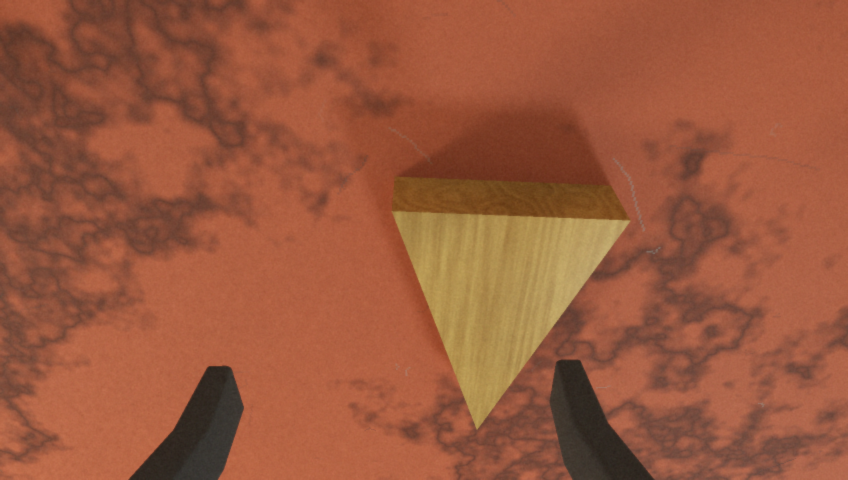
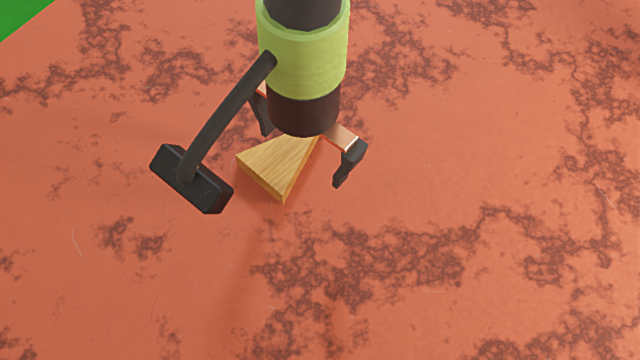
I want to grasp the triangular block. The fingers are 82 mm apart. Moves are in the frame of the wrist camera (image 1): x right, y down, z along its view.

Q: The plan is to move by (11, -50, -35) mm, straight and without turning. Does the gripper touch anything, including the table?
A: No.
